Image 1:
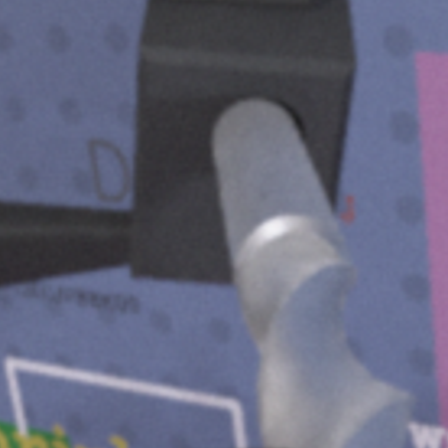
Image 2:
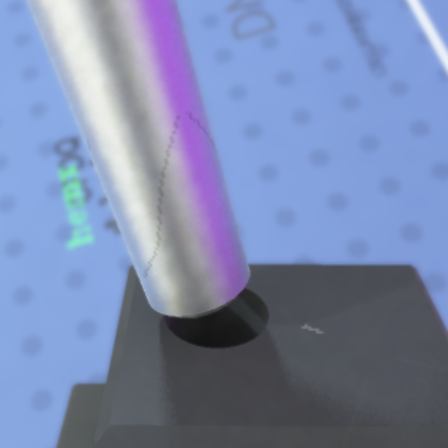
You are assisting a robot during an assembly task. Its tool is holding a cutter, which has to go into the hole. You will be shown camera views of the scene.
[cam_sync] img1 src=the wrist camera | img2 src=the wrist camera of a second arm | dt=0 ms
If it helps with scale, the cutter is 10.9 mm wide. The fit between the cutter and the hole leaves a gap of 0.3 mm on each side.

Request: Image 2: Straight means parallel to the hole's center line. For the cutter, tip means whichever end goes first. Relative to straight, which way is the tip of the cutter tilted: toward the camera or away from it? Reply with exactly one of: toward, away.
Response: toward
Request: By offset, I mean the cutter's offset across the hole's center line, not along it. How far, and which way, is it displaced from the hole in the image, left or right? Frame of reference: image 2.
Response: 1.6 mm left
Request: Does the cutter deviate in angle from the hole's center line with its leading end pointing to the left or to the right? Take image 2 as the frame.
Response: Right
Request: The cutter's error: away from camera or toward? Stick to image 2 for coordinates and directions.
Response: Toward the camera.
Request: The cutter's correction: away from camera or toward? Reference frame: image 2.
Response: Away from the camera.
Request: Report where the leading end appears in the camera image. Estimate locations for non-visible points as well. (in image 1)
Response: (254, 139)
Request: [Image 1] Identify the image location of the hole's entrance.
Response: (263, 137)
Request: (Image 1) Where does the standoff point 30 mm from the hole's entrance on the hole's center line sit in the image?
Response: (261, 264)
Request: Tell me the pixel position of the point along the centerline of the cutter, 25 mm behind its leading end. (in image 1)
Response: (269, 191)
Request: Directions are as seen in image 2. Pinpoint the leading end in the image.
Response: (201, 291)
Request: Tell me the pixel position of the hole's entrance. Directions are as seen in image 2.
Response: (216, 312)
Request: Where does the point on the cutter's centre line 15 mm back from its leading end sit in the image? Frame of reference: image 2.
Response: (155, 155)
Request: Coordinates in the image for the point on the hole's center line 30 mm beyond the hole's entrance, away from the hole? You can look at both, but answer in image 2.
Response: (222, 6)
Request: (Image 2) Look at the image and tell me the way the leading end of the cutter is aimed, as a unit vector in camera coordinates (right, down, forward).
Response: [0.27, 0.78, 0.56]
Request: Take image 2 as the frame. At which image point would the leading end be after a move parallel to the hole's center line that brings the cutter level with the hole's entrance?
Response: (201, 320)
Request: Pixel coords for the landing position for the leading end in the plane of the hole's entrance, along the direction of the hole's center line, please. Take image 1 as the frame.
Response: (254, 125)
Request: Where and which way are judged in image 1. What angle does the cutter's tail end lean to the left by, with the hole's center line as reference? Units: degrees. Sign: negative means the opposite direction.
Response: -4
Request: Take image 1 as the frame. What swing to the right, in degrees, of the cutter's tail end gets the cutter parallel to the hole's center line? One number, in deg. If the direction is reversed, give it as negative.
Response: -4
